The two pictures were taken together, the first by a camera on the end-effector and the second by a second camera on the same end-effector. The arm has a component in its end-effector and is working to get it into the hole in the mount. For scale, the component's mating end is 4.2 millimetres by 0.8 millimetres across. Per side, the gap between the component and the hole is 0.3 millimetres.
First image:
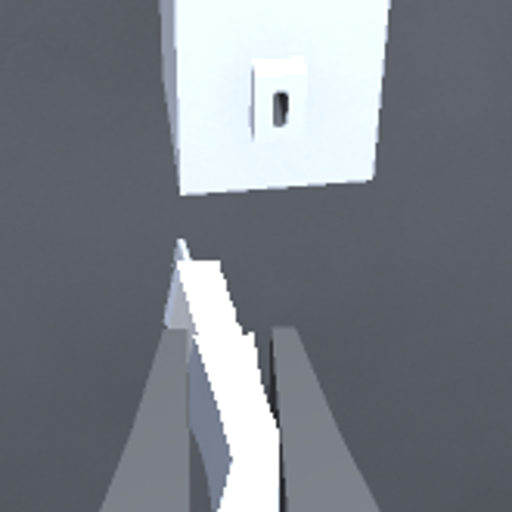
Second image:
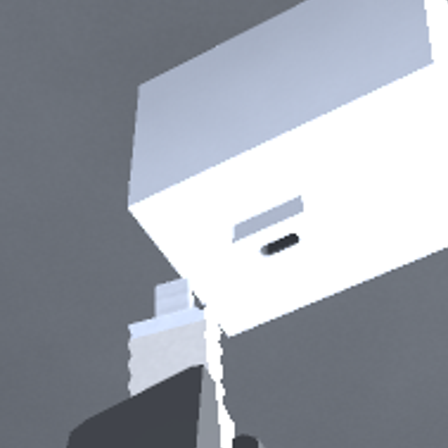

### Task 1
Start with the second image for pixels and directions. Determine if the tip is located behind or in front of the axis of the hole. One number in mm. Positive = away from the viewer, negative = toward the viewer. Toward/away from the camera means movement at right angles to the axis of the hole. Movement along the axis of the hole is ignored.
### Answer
-9.0

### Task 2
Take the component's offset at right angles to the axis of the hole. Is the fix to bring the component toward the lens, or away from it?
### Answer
Away from the lens, 9.0 mm.

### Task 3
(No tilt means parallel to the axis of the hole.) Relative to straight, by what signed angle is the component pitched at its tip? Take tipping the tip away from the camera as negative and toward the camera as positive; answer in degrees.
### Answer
+5.3°

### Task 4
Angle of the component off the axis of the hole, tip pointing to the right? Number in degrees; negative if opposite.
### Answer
-3.5

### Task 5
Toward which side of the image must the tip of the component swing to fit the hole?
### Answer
Right

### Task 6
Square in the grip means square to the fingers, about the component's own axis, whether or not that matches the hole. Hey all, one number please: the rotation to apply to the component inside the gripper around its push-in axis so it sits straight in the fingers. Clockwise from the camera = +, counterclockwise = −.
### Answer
-10.7°

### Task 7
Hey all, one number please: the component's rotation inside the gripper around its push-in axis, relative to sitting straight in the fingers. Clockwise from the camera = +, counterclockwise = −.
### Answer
10.7°

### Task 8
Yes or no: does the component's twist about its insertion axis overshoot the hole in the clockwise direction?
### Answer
Yes

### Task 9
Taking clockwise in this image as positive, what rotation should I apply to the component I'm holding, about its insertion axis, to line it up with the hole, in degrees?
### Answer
-10.8°
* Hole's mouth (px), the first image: (280, 109)
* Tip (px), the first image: (178, 252)
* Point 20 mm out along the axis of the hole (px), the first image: (306, 218)
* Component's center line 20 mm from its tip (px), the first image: (217, 378)
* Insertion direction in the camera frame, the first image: [-0.11, -0.72, 0.69]
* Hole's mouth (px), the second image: (279, 245)
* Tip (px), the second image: (173, 283)
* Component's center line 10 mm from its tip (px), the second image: (175, 353)
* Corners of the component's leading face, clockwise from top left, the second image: (154, 286), (190, 276), (192, 281), (156, 290)
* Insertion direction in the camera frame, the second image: [0.05, -0.73, 0.68]
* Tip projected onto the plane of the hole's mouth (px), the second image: (179, 183)
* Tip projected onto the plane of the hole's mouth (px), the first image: (164, 156)
